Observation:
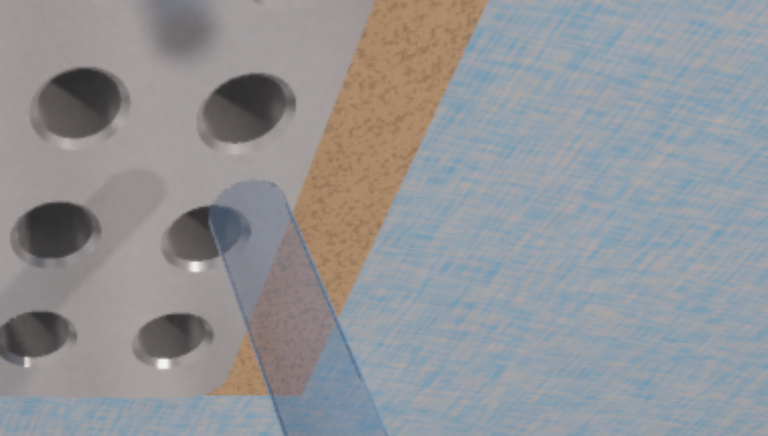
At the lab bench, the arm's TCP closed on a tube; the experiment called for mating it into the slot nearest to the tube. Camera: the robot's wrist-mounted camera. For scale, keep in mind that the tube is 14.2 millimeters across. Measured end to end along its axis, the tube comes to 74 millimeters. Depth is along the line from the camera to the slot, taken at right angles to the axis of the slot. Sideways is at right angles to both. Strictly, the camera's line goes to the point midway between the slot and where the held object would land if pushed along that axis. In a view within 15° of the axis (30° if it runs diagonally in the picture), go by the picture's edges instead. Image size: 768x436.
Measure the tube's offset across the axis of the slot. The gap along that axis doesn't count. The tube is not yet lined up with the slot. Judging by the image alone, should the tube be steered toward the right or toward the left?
Toward the right

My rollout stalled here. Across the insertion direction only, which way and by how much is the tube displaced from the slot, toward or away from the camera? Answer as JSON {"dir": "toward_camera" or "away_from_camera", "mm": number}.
{"dir": "toward_camera", "mm": 3.3}

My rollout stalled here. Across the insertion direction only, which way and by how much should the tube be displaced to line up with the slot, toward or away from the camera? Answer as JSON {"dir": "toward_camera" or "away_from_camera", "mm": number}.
{"dir": "away_from_camera", "mm": 3.3}
